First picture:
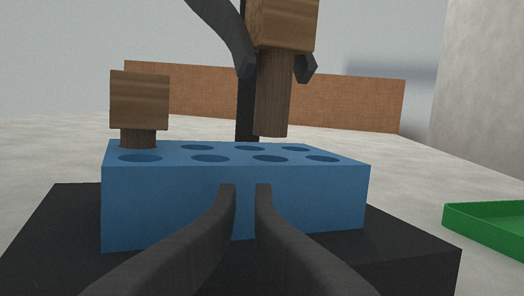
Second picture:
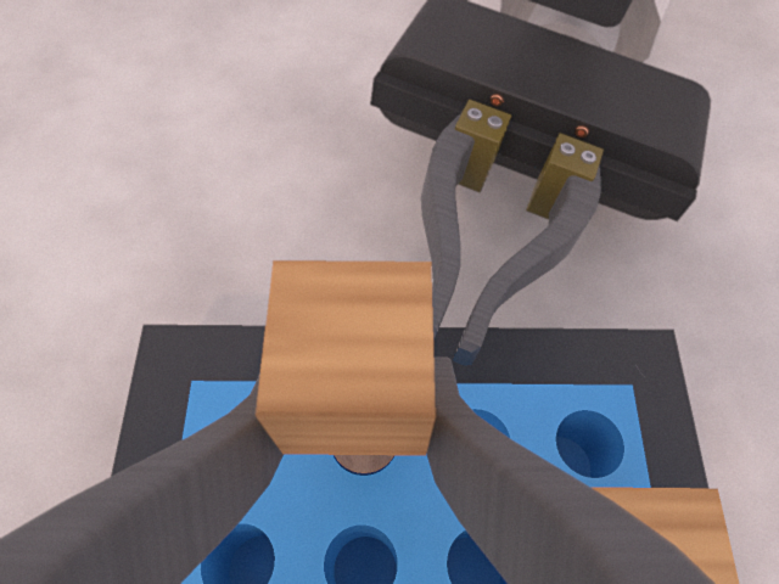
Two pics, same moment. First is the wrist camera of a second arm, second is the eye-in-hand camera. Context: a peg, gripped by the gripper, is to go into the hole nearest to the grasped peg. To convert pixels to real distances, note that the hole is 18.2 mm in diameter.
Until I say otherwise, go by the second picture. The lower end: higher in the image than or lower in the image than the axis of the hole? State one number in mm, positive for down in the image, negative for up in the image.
2.0

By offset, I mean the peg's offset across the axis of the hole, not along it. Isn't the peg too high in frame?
No
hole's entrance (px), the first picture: (270, 158)
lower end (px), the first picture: (269, 135)
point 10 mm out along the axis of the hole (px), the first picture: (272, 138)
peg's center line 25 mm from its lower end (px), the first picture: (274, 84)
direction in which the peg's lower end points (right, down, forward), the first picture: [-0.08, 0.99, 0.15]
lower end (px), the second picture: (364, 438)
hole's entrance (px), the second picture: (364, 440)
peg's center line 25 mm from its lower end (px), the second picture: (360, 410)
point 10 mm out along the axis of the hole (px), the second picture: (362, 431)
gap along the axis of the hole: 11.2 mm
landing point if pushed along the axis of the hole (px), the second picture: (366, 448)
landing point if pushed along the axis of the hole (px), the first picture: (267, 157)
